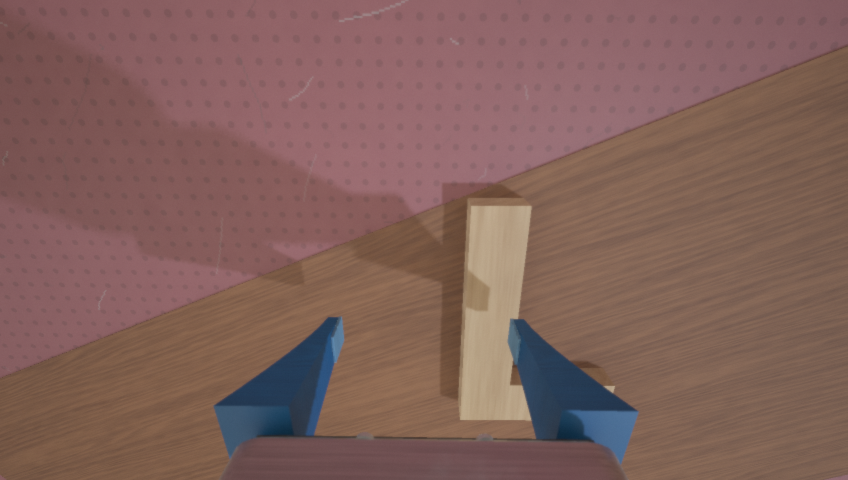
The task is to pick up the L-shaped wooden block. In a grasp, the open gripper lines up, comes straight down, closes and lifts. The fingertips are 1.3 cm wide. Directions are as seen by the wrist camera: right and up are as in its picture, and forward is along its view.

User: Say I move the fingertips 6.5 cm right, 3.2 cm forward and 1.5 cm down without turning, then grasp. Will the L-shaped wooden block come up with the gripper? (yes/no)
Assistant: no

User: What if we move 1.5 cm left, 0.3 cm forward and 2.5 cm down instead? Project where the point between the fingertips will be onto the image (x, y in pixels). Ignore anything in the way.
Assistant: [394, 380]

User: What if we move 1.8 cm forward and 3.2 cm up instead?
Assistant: [425, 258]

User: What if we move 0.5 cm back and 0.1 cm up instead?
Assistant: [425, 329]

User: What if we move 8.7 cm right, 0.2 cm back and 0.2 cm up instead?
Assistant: [615, 325]

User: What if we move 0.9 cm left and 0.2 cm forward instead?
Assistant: [406, 327]

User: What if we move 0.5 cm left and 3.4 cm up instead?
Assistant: [416, 256]
